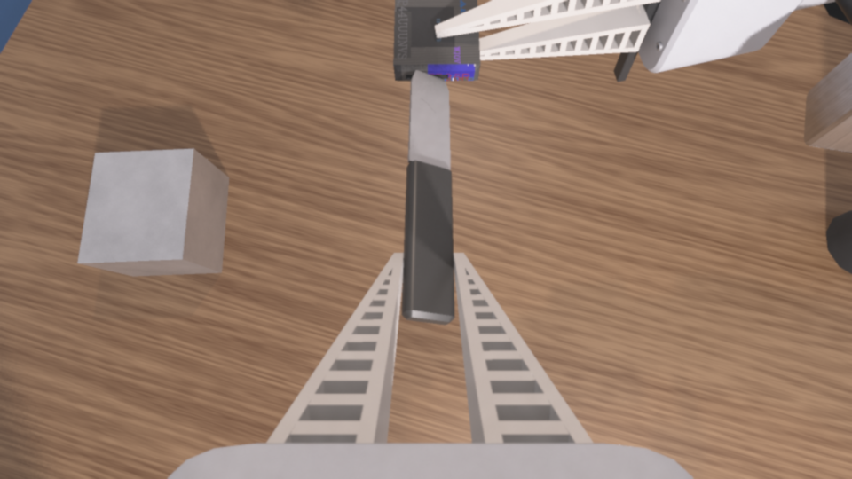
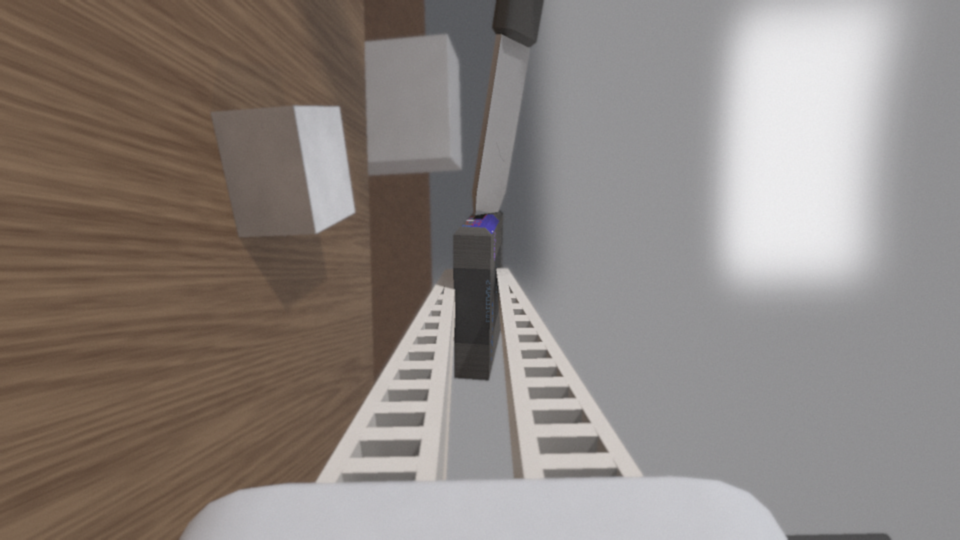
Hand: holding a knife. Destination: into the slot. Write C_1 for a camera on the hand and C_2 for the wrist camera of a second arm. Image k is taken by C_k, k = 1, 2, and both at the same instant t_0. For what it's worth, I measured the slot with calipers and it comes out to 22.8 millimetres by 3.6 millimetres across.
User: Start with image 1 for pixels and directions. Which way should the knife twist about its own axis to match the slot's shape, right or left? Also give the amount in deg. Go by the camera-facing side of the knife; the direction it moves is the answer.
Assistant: left, 24°
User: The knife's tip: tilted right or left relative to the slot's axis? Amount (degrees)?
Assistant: right, 1°
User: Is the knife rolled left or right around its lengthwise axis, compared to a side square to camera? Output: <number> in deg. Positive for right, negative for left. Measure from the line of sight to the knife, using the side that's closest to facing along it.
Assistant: 24
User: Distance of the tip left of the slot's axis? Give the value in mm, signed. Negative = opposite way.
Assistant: -1.7
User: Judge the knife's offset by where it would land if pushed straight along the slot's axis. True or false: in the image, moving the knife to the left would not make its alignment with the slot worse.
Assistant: True
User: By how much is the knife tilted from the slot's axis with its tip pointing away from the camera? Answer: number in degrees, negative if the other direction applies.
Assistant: 9
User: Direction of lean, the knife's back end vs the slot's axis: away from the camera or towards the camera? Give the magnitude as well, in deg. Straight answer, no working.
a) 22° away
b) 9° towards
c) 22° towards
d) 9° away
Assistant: b
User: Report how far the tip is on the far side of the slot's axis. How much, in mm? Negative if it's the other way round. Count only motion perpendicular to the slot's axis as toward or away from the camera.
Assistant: -1.9
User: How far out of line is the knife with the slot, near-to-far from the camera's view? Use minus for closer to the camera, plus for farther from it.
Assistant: -1.9 mm
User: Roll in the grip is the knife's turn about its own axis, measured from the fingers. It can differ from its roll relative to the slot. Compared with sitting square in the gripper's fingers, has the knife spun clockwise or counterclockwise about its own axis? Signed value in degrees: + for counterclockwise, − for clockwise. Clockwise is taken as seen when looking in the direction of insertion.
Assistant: -24
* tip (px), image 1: (430, 75)
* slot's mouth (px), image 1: (427, 76)
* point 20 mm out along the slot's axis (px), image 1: (427, 108)
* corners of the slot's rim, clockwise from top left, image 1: (405, 74), (448, 74), (447, 78), (406, 79)
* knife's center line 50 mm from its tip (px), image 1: (429, 150)
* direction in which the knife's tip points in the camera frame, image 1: [0.01, -0.89, 0.45]
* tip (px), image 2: (486, 213)
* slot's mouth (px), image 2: (481, 214)
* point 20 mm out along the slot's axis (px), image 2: (482, 160)
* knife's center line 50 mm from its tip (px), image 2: (509, 72)
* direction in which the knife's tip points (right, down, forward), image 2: [-0.16, 0.95, 0.29]
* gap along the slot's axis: 0.8 mm
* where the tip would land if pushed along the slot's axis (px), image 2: (486, 215)
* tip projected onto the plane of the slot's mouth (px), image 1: (430, 74)
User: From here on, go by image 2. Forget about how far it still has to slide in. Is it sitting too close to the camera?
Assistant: Yes
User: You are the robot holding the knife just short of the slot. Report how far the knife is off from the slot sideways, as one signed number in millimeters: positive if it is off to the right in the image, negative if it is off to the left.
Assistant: +1.7 mm
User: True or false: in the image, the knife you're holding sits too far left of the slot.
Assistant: False
